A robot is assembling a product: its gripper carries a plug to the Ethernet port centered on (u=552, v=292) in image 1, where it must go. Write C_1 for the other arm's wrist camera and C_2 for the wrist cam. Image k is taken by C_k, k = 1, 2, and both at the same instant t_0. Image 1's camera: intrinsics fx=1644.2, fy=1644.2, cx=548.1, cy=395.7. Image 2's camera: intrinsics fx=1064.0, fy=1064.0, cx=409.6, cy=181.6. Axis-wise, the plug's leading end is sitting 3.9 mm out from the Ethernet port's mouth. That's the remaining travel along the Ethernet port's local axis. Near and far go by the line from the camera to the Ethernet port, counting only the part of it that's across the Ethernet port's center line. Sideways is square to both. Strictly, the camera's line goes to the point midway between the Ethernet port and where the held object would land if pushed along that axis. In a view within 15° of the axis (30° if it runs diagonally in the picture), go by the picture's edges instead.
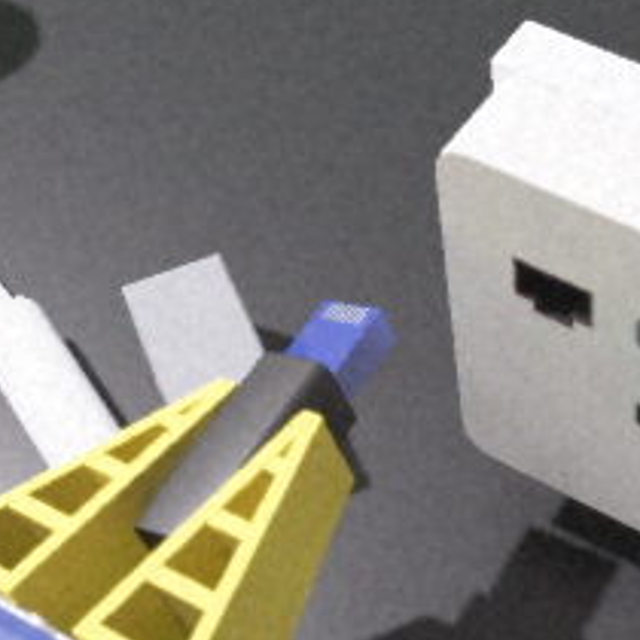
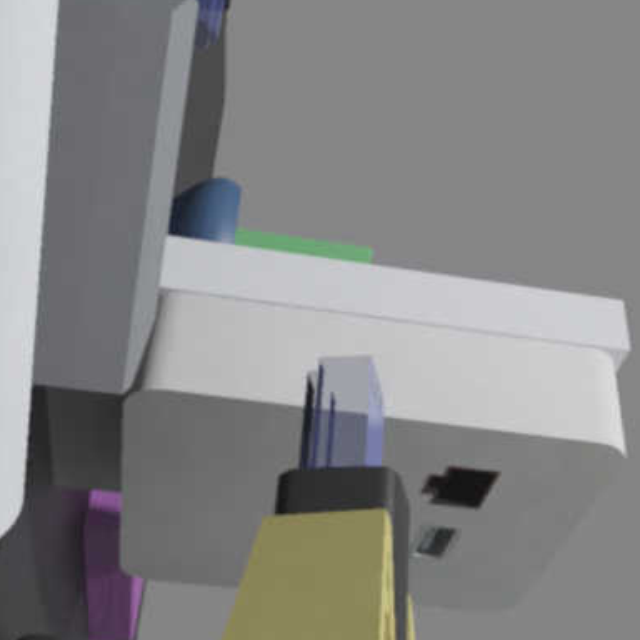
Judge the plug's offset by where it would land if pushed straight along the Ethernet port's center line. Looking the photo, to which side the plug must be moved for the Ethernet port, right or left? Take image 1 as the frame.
Right
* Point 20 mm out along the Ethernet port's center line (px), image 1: (478, 389)
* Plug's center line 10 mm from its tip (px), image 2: (348, 449)
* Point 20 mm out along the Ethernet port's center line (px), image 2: (466, 615)

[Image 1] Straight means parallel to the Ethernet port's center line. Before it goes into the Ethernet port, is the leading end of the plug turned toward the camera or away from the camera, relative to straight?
away

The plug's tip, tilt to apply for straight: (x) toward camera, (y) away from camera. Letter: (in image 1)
x
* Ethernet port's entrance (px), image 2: (464, 488)
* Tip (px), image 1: (361, 318)
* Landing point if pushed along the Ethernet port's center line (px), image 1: (374, 302)
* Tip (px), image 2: (353, 377)

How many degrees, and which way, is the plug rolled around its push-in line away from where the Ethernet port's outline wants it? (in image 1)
19° counterclockwise.
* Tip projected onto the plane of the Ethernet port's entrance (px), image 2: (354, 351)

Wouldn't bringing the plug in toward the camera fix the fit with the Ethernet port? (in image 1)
Yes

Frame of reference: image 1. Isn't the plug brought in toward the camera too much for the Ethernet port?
No

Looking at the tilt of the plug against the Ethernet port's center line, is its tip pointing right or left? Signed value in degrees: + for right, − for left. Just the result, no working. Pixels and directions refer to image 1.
-3

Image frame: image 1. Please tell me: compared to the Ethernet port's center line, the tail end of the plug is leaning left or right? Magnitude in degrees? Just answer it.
3° right
